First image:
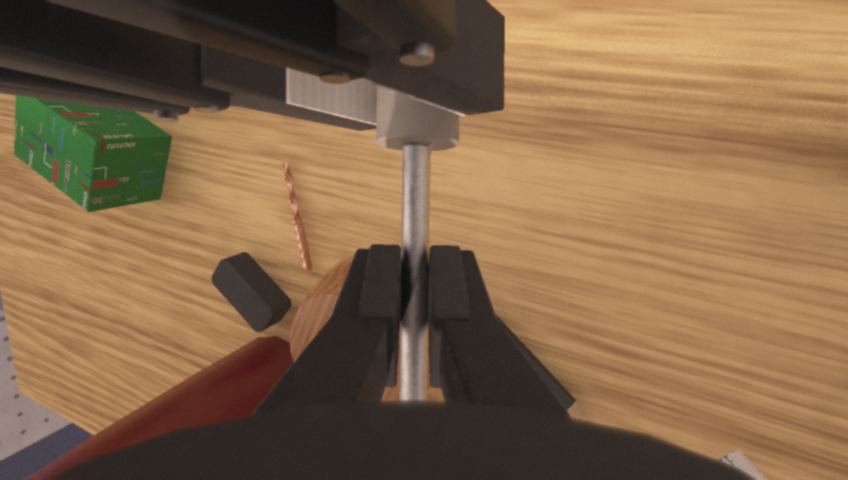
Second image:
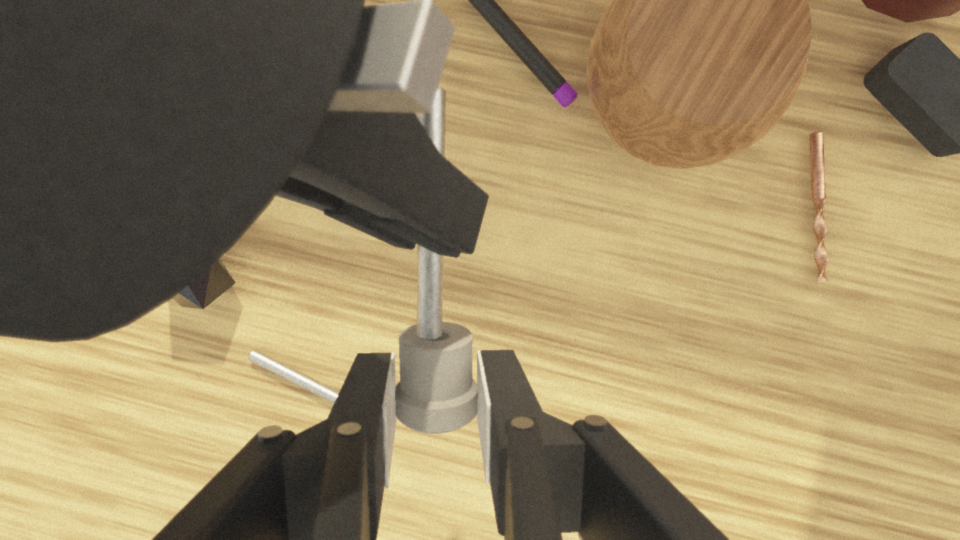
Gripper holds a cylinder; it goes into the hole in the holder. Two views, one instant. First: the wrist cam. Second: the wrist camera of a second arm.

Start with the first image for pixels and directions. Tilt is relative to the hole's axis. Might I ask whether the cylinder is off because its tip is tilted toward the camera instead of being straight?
Yes
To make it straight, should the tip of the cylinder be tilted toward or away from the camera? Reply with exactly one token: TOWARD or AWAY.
AWAY
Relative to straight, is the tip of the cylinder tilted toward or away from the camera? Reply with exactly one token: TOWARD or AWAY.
TOWARD
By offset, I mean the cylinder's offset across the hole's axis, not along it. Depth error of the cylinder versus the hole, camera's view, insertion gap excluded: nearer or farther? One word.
nearer
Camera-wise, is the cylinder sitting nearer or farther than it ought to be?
nearer
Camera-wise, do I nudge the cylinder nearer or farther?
farther
